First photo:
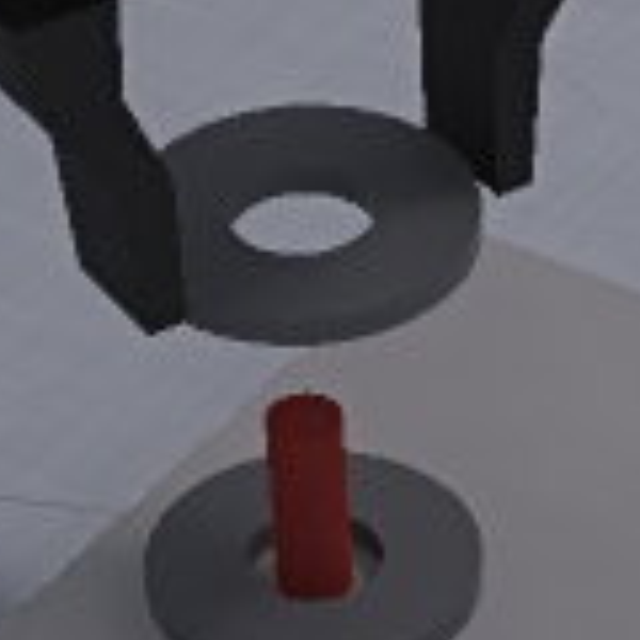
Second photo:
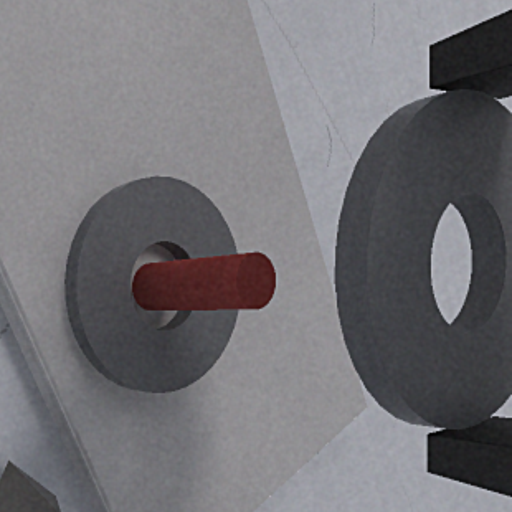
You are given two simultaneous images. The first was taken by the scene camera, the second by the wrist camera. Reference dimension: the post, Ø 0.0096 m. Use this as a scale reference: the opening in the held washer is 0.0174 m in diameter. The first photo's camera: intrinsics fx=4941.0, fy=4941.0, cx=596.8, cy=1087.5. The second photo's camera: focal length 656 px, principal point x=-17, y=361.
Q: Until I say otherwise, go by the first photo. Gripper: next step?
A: It's lined up and straight, so slide it straight on.

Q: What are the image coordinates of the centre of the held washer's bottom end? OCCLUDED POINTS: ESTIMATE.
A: x=303, y=237

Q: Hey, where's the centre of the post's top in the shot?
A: x=303, y=417

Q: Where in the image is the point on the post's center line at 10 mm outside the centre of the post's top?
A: x=299, y=350

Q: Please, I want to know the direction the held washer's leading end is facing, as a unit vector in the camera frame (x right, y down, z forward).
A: [0.01, 0.70, 0.72]

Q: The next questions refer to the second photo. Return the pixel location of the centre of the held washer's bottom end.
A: x=435, y=265

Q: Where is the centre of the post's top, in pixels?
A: x=256, y=280

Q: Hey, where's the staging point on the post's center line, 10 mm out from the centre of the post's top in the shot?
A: x=310, y=277

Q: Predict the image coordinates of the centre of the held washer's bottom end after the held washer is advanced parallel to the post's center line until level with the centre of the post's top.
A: x=262, y=276

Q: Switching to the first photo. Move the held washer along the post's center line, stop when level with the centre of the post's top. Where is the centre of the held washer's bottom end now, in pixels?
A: x=315, y=421

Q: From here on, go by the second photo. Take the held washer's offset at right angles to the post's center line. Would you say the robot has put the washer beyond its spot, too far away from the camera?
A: Yes

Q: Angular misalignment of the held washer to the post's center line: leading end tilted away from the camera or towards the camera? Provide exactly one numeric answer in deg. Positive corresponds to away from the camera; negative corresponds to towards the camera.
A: 0
